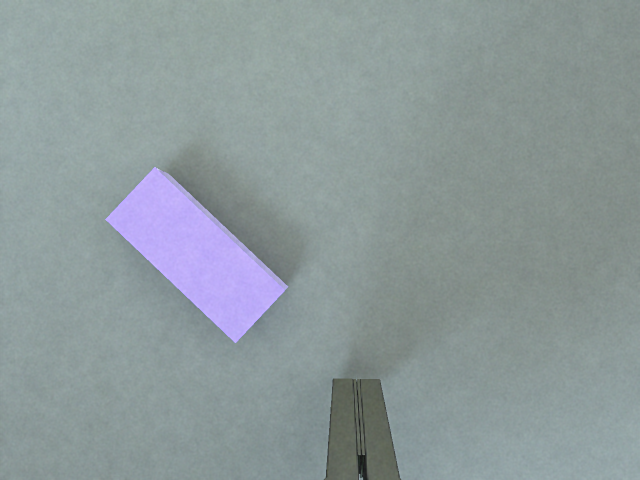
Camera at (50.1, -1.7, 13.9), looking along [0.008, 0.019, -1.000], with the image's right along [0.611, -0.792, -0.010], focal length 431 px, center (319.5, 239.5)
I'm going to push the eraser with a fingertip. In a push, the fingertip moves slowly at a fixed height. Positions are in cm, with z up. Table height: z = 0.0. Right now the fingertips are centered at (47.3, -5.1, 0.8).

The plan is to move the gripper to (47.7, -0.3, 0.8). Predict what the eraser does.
It slides along with almost no turn.

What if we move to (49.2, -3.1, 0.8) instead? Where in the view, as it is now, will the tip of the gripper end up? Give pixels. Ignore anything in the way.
(341, 300)
